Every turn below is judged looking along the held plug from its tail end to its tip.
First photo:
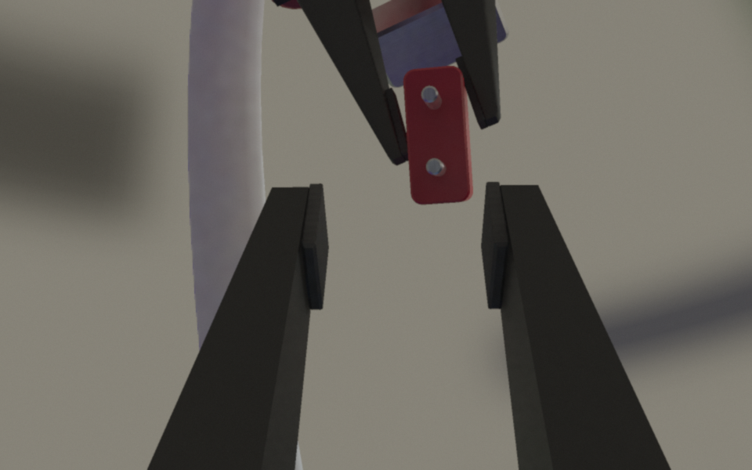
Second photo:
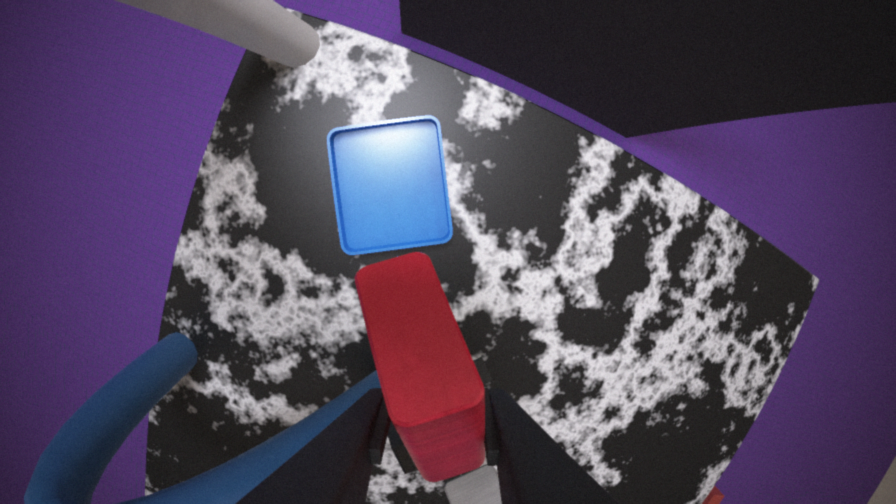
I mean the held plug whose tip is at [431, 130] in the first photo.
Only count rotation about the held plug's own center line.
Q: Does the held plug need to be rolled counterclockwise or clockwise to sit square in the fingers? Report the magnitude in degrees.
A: clockwise, 18°

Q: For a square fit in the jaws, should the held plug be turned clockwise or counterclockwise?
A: clockwise
